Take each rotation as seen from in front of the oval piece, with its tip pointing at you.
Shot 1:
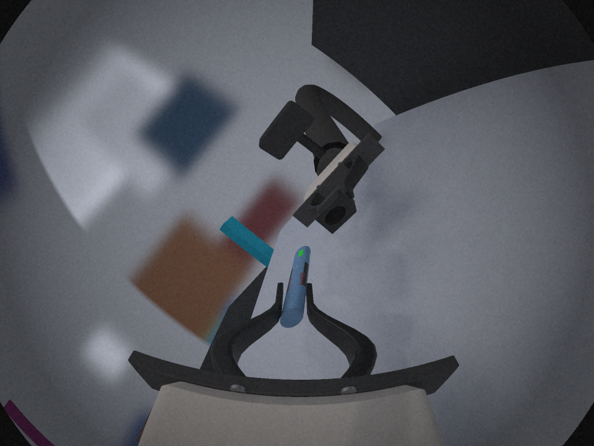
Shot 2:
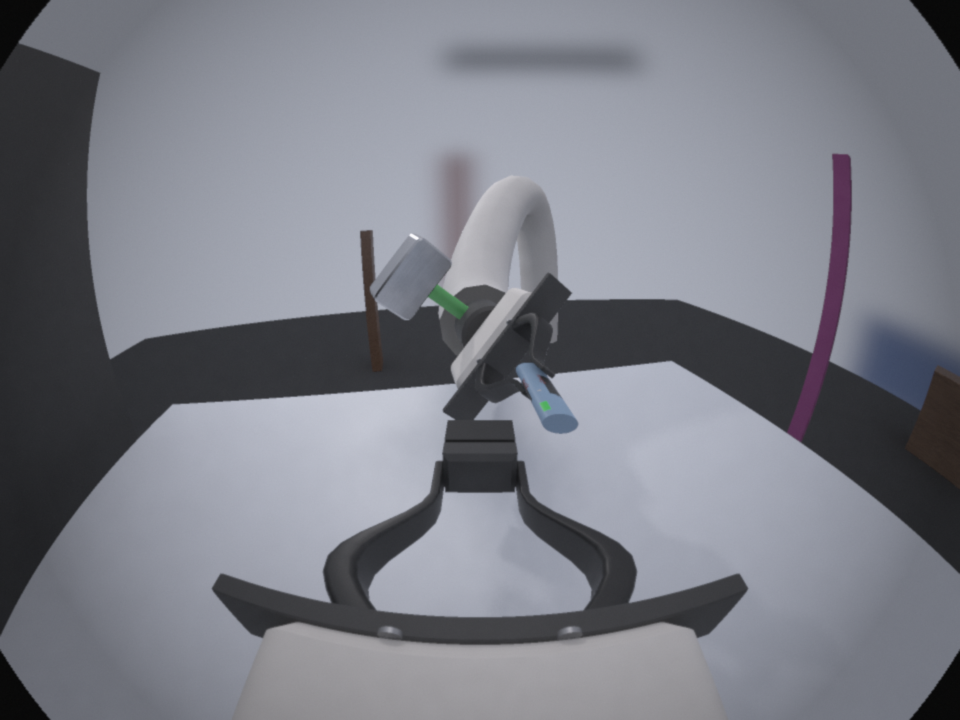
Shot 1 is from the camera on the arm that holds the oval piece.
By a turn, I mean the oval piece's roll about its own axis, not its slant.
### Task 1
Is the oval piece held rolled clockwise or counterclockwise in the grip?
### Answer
Counterclockwise
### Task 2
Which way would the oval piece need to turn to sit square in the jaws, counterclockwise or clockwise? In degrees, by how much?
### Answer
Clockwise, 26°
